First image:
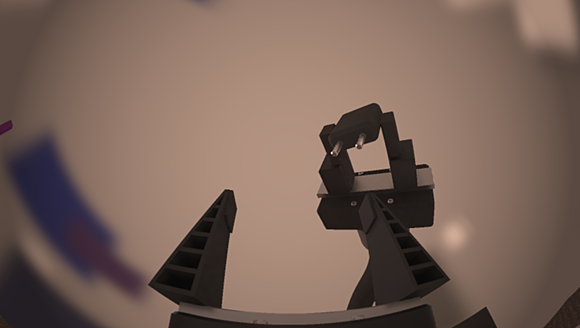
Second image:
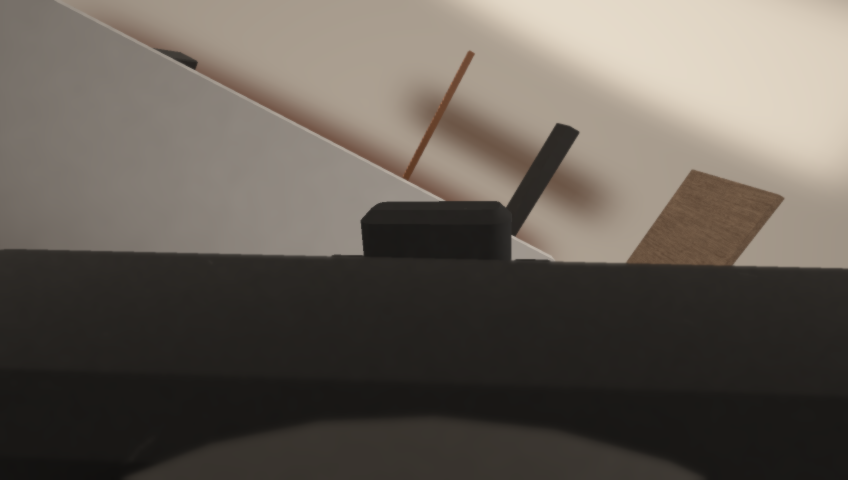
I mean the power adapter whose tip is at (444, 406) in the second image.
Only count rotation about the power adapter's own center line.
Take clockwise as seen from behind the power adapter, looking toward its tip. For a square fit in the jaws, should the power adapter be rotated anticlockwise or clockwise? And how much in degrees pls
9° anticlockwise

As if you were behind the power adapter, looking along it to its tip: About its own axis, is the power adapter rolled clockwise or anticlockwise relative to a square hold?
clockwise
